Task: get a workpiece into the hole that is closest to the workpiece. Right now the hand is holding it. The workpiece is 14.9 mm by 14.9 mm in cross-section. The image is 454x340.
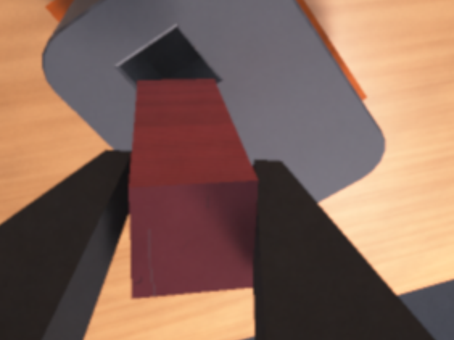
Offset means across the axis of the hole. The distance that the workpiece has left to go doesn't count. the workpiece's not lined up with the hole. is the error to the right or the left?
to the right
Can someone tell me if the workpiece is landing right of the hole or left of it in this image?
It's landing right of it.
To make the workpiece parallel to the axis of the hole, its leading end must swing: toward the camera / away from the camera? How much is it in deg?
11° toward
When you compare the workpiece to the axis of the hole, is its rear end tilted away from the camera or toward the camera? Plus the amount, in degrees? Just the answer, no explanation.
11° toward
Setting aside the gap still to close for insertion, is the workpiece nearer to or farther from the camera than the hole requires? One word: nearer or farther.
farther
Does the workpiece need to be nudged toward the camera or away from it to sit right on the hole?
Toward it
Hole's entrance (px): [169, 73]
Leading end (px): [176, 115]
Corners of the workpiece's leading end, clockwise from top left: [137, 80], [214, 78], [212, 148], [138, 152]
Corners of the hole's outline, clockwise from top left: [118, 66], [176, 27], [219, 79], [162, 115]
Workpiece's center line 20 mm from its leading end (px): [183, 167]
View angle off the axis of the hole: 29°
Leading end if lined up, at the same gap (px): [168, 95]
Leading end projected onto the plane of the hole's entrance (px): [176, 92]
